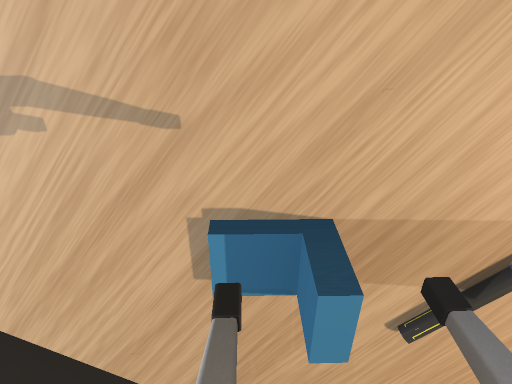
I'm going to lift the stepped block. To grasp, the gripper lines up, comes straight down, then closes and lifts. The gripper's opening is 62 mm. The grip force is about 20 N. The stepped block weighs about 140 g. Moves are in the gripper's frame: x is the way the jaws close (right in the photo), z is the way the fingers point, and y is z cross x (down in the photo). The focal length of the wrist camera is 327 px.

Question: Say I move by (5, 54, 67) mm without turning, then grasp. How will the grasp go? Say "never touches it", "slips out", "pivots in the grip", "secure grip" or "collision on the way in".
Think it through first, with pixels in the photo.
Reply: Open fingertips: (254, 270) and (356, 267)
Their height above the table: 44 mm
Way in: clear.
The fingers overlap it by 27 mm from their tips.
Width at the pads: 24 mm
Once gripped, the pads press on it about 5° from head-on.
Weight: about 140 g
Center of mass: (294, 274), 28 mm horizontally from the middle of where it's gripped
The pads can hold that.
Answer: secure grip
